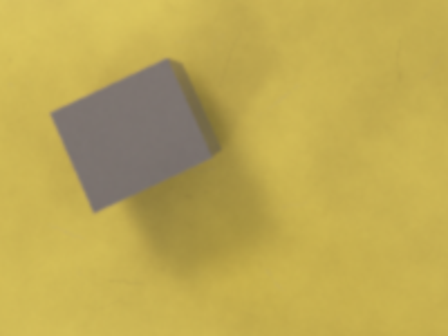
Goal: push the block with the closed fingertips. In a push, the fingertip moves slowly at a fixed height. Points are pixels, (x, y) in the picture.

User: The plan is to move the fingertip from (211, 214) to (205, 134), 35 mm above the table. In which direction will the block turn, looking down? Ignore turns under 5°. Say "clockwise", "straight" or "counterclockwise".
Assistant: counterclockwise
